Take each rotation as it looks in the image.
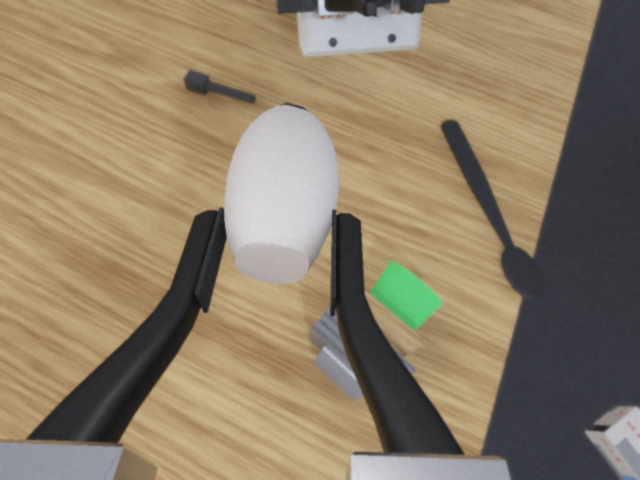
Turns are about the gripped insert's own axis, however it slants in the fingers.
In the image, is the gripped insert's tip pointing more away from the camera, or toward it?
away
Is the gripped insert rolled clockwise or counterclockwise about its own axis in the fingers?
clockwise
